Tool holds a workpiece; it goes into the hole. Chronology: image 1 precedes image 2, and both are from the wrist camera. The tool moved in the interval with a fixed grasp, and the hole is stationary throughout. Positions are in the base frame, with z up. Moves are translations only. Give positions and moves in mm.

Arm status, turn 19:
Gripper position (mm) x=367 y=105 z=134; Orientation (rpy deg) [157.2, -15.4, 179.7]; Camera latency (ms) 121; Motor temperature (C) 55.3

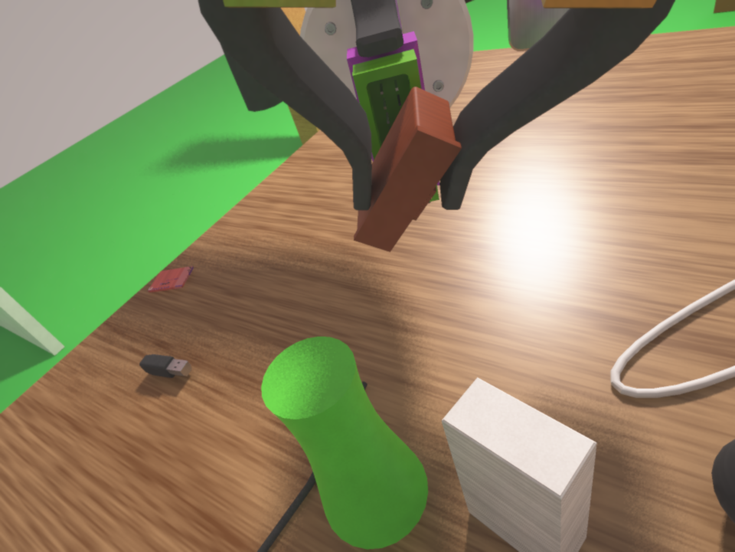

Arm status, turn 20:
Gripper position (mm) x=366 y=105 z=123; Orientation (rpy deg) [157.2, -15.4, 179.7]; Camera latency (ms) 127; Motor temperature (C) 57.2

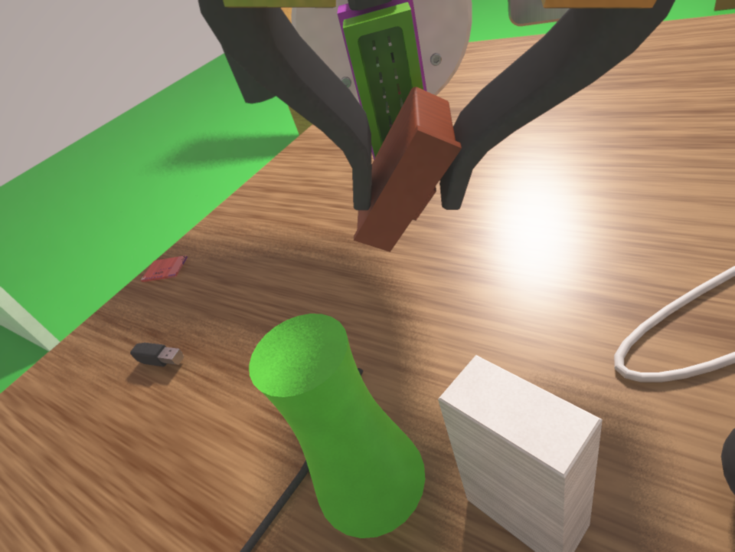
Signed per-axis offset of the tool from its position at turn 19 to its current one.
x=-1 y=0 z=-11

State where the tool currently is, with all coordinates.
x=366 y=105 z=123

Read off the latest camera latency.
127 ms
